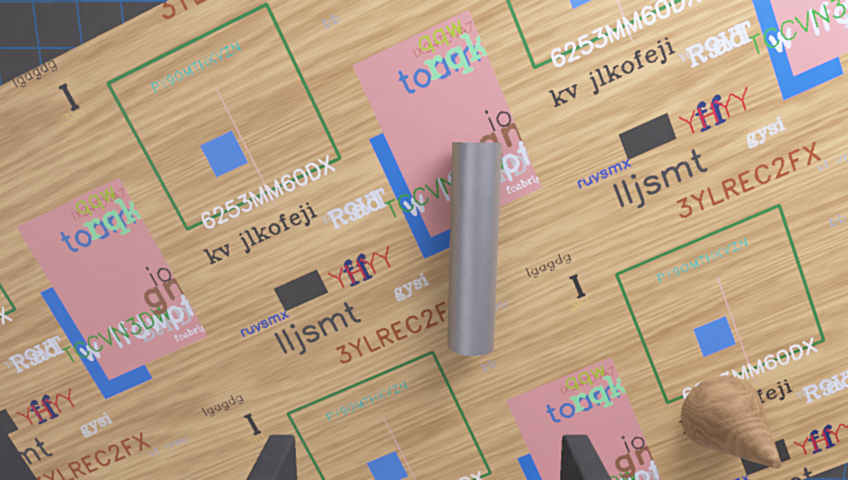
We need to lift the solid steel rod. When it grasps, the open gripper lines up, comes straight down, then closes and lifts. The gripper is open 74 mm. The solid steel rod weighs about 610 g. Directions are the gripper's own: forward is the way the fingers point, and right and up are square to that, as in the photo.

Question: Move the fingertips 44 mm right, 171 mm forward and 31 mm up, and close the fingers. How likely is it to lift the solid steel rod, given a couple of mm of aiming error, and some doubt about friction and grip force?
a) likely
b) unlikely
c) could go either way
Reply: a

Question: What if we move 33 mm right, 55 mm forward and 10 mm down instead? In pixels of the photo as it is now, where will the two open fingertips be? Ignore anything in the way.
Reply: (418, 405) and (608, 404)

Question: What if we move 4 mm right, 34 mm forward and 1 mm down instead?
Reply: (334, 410) and (548, 410)

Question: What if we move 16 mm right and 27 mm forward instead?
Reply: (366, 418) and (588, 418)

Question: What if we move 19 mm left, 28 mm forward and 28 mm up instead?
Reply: (256, 338) and (484, 338)
